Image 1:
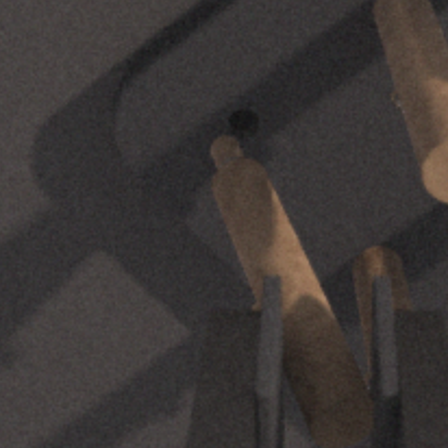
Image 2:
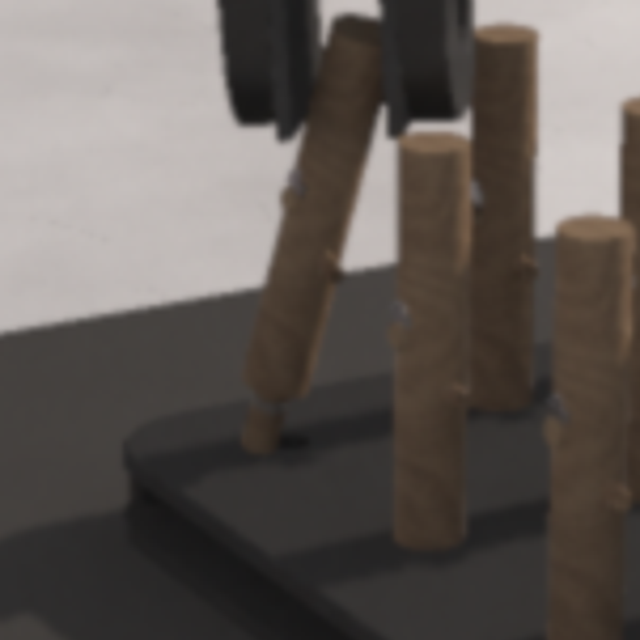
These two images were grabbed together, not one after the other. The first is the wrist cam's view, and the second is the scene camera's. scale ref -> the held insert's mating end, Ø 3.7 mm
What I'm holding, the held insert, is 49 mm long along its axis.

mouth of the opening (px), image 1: [243, 123]
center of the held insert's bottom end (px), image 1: [223, 147]
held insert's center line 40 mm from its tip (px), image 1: [316, 359]
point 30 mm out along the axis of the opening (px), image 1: [247, 251]
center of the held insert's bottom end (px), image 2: [258, 445]
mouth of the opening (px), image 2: [289, 442]
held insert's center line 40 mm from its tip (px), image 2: [344, 109]
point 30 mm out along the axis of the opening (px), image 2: [289, 169]
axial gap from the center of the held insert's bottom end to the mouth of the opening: 1 mm
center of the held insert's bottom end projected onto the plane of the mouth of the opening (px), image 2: [258, 451]
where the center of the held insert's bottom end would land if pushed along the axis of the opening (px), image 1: [223, 144]
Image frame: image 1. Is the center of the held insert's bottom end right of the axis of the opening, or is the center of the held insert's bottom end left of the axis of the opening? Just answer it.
left
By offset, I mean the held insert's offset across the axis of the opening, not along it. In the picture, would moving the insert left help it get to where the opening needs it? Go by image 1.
No
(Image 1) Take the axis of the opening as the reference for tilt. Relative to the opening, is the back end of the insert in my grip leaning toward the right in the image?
Yes
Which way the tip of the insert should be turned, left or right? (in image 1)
It should be turned to the right.
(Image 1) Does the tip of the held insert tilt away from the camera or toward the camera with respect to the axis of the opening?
toward
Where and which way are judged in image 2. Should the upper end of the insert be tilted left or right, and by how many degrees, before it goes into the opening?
Left, 13 degrees
